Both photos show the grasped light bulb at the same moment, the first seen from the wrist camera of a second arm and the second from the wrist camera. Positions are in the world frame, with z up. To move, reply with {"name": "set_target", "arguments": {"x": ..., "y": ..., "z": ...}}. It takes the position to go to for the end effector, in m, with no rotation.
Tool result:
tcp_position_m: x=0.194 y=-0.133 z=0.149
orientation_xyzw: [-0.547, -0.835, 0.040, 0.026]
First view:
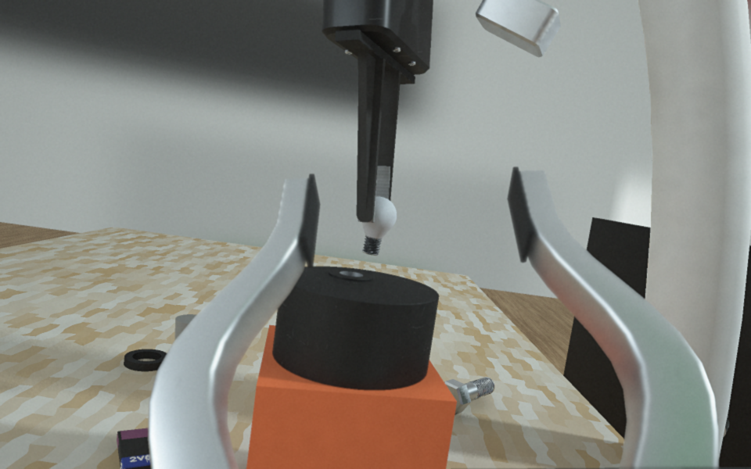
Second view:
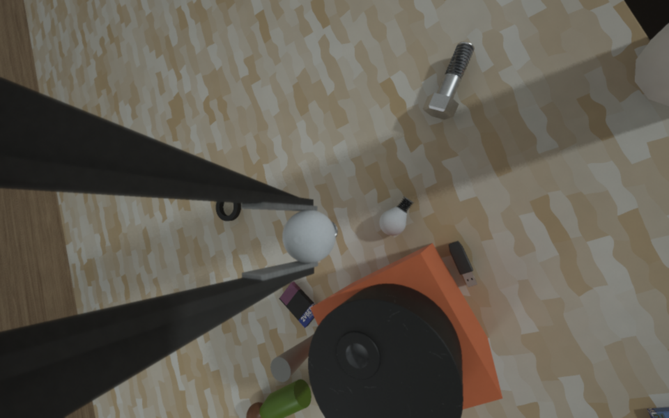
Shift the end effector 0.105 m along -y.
{"name": "set_target", "arguments": {"x": 0.194, "y": -0.238, "z": 0.149}}
